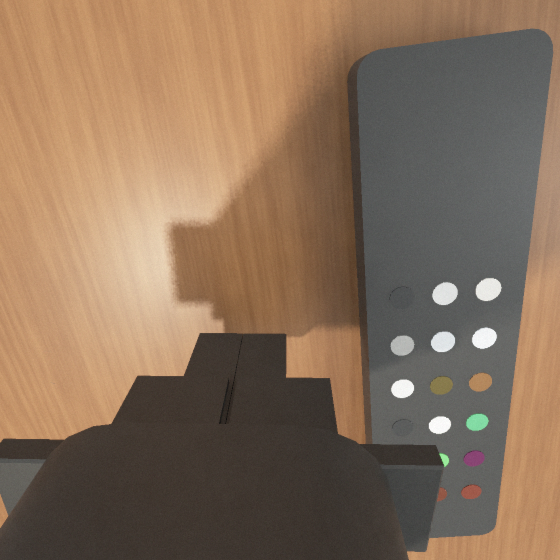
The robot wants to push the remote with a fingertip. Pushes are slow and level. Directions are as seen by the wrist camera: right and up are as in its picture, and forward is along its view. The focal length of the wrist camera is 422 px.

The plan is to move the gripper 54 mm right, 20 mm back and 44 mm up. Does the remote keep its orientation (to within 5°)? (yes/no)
no

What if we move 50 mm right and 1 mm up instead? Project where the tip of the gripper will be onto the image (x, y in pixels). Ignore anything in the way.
(400, 346)

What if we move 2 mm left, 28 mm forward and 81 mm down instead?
(245, 550)

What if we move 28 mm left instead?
(156, 351)
